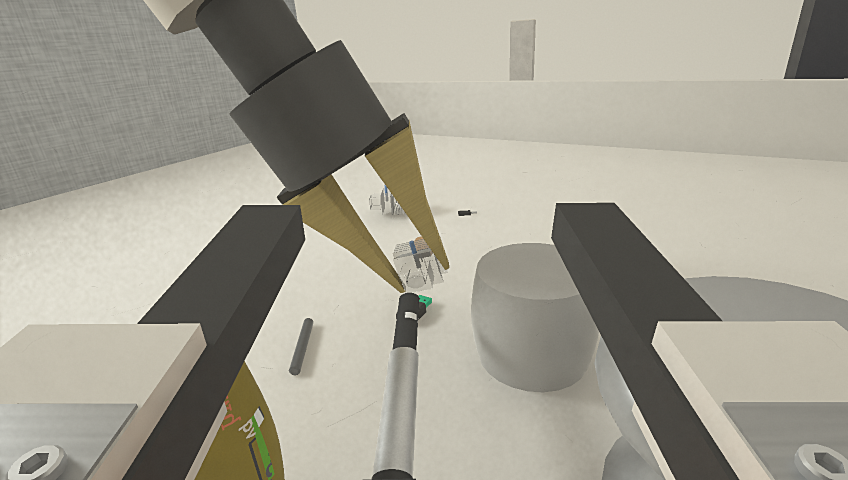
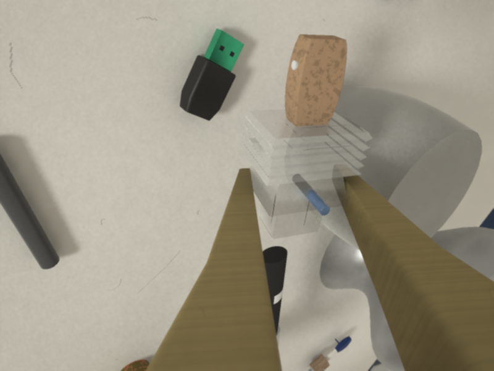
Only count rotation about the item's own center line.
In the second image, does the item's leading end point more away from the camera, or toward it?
Away

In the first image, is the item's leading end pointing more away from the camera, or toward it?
Toward

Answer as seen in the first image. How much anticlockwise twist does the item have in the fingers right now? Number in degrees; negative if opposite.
-16
